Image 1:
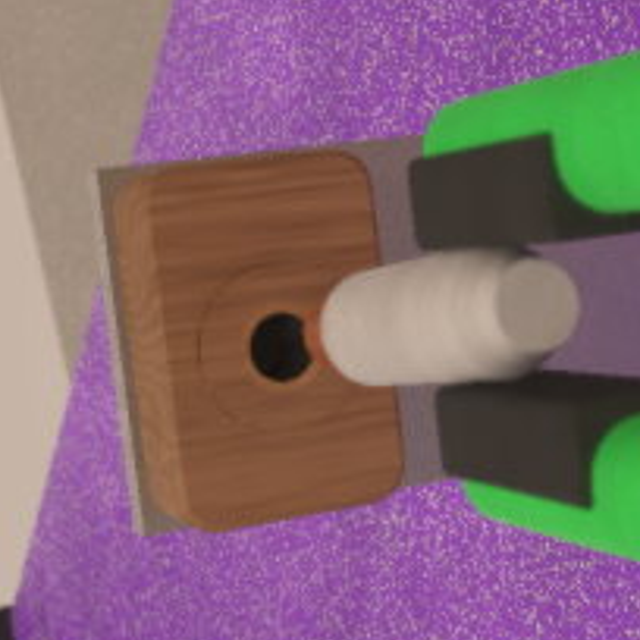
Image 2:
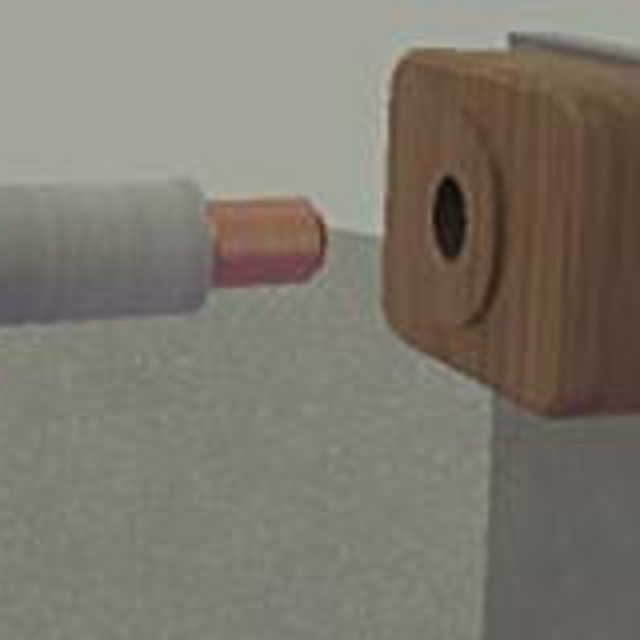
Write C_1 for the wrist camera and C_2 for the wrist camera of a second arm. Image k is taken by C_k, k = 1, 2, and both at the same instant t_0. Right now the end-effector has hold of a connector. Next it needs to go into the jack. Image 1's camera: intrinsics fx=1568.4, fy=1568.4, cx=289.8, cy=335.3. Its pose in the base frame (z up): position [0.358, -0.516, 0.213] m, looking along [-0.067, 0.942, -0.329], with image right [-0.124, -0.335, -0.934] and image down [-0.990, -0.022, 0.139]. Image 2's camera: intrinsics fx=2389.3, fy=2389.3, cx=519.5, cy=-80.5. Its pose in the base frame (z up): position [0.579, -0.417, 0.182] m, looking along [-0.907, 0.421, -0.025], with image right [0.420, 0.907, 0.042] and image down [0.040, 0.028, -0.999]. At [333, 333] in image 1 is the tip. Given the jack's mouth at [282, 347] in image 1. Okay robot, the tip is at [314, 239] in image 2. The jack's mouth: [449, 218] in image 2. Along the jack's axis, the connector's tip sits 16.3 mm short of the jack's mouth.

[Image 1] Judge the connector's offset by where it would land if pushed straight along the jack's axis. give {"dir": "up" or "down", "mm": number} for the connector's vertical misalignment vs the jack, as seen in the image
{"dir": "up", "mm": 2.3}
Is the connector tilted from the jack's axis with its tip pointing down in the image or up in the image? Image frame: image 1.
down
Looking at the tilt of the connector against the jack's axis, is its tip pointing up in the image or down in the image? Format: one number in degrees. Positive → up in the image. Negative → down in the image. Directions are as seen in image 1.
-4
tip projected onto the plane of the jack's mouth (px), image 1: [290, 331]
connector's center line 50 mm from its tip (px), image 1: [516, 308]
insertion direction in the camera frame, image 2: [0.91, 0.03, 0.42]
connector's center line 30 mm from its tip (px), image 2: [37, 253]
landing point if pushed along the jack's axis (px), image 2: [456, 235]
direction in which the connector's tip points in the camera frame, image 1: [-0.33, 0.05, 0.94]
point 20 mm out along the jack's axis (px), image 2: [275, 223]
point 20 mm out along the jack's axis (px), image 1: [335, 351]
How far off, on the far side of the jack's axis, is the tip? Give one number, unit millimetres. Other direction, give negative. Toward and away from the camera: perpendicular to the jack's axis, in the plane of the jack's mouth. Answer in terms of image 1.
1.0
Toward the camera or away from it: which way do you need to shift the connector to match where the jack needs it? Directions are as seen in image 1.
Toward
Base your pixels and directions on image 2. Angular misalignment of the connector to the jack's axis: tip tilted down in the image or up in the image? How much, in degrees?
up, 1 degree
